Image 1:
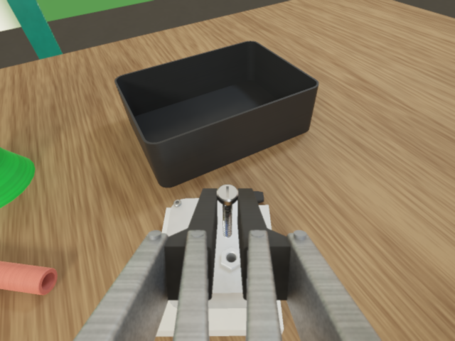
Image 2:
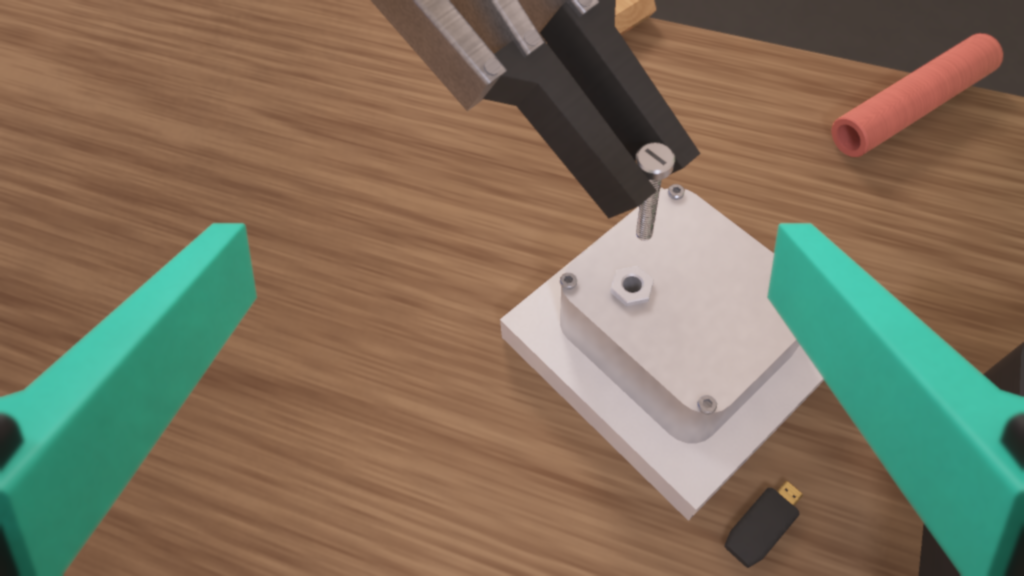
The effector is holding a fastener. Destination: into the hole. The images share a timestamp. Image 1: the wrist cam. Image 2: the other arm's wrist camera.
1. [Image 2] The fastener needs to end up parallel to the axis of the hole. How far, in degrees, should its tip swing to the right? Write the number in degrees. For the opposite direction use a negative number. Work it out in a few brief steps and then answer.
Tip at [644, 234]
30 mm back along its center line: [651, 183]
If it were straight, that would be at [655, 180]
The difference has a component of 2.9 px to the left
At about 3.22 px/mm, that's 2.9 / 3.22 = 0.9 mm
Its rear end leans asin(0.9 / 30) = 2° that way, so its tip points to the right
So: -2
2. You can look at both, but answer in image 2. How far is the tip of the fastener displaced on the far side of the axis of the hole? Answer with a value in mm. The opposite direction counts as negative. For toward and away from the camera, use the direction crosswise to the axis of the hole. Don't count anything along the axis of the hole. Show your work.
Image 2: tip at [644, 234], hole at [632, 283]
Image 1: tip at [227, 234], hole at [231, 257]
Let g be the gap along the axis, d the offset away from image 2's camera, and s the offset to the right in image 2
s ≈ 0.6 mm
In image 2 it looks 17.6 mm out along the axis: 0.51 g + 0.86 d = 17.6
In image 1 it looks 14.3 mm out along the axis: 0.43 g - 0.44 d + 0.79 s = 14.3
Solving: g = 33.0 mm, d = 0.9 mm
So: 0.9
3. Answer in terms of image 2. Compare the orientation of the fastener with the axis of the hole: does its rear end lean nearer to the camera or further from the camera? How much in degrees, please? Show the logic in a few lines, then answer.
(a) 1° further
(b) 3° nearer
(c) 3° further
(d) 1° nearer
If it were straight, the fastener would be seen about 35° from end-on
It's seen about 32° from end-on
Its rear end leans 35 - 32 = 3° nearer to the camera, so its tip points further from the camera
So: b
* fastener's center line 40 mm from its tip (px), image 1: [227, 195]
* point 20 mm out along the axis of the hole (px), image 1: [230, 243]
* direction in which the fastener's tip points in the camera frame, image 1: [0.00, 0.68, 0.73]
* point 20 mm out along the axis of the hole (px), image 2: [638, 255]
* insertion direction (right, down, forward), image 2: [0.04, 0.50, 0.87]
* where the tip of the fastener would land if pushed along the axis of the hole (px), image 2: [634, 281]
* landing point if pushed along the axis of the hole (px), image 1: [229, 257]
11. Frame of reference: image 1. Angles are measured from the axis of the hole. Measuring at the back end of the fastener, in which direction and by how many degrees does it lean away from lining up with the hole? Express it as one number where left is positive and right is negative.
-3°
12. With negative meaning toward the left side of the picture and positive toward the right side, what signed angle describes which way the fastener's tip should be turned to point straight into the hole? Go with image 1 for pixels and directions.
+3°
